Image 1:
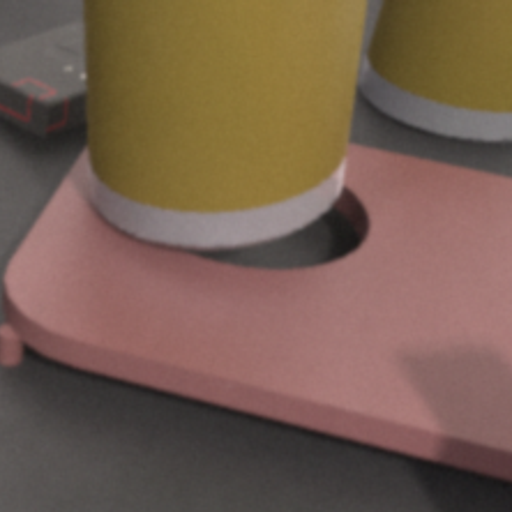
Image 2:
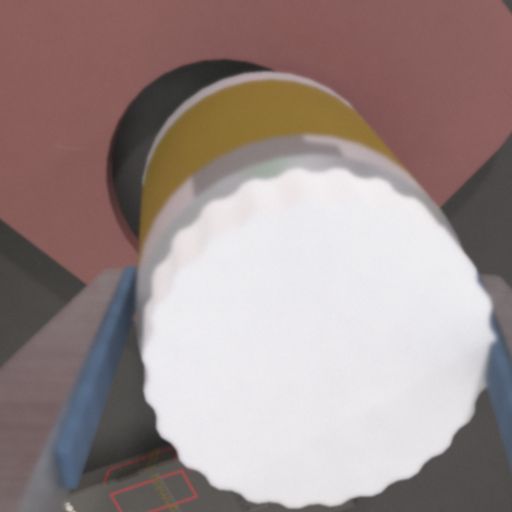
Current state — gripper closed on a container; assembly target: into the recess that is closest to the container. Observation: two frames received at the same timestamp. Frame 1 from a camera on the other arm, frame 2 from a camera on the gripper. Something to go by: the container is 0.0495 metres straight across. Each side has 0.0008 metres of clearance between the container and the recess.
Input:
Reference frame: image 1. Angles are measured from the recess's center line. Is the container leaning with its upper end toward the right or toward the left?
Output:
Its upper end is leaning toward the left.

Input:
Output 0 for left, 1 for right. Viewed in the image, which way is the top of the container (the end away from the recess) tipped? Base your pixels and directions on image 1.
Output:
0

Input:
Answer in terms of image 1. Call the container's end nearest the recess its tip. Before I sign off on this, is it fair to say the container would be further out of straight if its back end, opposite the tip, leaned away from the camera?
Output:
No

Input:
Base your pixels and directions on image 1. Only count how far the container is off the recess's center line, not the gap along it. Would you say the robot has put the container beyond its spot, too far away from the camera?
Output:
No

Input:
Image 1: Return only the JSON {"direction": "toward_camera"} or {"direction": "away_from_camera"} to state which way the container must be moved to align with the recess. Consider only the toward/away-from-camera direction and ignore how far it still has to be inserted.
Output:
{"direction": "away_from_camera"}

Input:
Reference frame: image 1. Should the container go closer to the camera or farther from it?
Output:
Farther

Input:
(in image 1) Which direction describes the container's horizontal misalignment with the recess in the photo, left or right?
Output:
Left

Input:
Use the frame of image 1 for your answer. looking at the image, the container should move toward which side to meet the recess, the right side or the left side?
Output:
the right side
